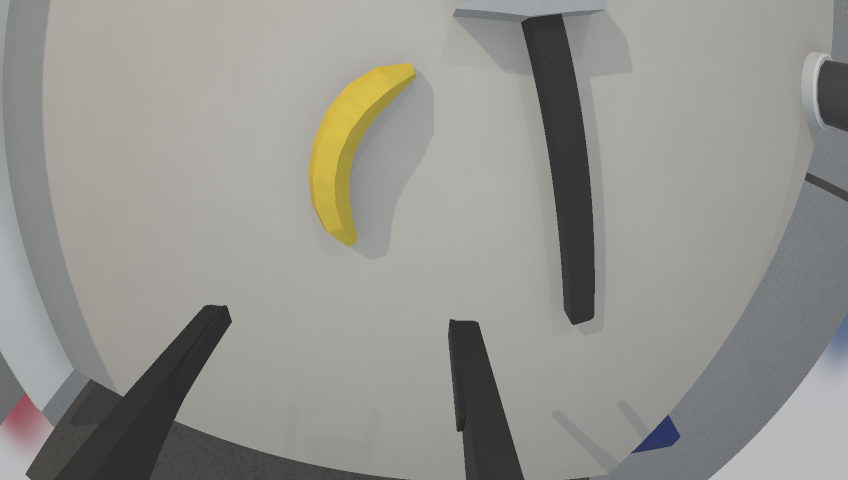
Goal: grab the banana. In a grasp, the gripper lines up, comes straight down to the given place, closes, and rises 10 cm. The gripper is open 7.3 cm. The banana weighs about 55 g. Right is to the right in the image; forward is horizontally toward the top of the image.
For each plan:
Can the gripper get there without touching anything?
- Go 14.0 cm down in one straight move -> No.
